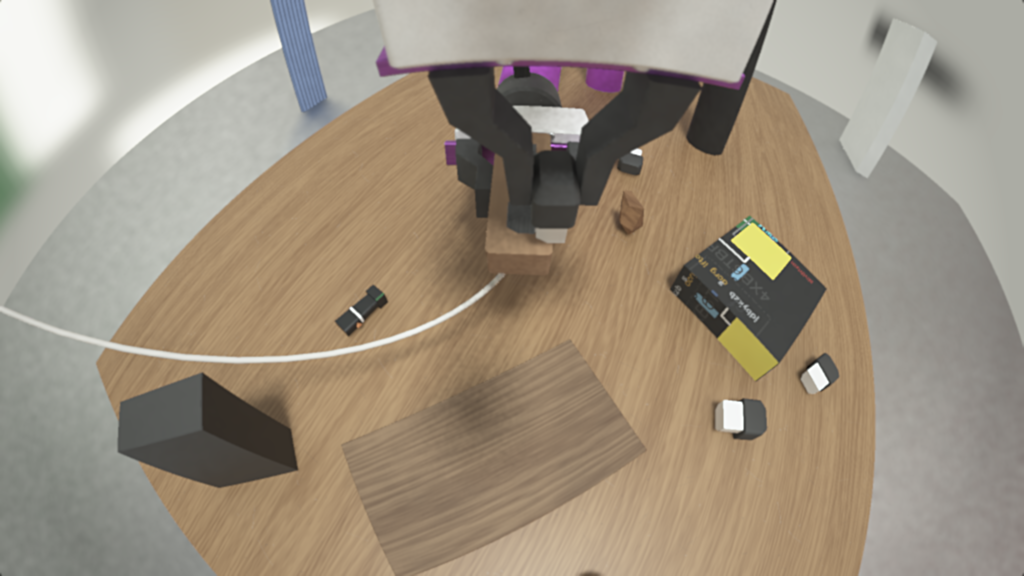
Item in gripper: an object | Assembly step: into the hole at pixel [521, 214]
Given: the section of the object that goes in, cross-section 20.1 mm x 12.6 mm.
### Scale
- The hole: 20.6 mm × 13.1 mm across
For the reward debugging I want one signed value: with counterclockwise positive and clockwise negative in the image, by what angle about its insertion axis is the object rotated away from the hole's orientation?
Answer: 3°
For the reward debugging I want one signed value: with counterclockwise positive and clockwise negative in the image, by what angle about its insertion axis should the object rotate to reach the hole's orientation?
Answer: -3°
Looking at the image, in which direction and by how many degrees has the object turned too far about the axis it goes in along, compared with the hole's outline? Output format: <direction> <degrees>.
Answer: counterclockwise 3
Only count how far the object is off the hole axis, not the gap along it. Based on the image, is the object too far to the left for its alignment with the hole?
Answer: No
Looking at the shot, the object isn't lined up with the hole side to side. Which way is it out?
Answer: Right
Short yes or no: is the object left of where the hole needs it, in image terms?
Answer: No
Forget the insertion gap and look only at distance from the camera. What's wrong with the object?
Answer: Too close to the camera.
